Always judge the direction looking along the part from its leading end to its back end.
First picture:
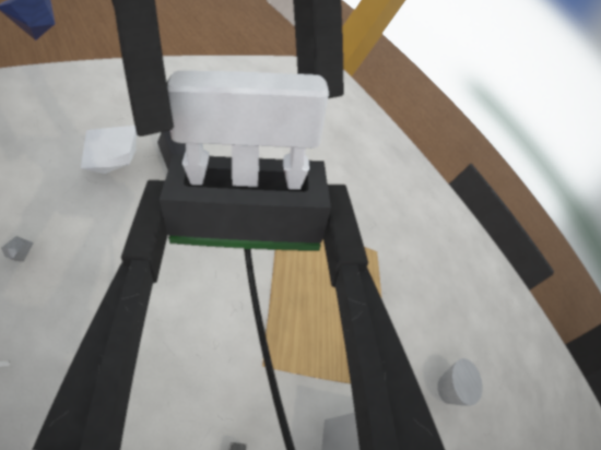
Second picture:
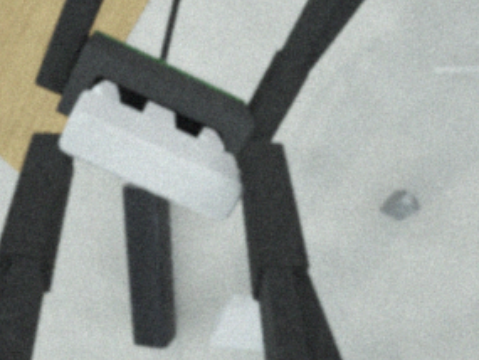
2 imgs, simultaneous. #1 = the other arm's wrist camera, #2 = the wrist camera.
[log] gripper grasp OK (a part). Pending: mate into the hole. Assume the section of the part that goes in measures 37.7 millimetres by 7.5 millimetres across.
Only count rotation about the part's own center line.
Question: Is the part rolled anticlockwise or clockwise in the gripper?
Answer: anticlockwise

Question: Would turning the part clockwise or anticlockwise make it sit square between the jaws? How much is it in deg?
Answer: clockwise, 24 degrees
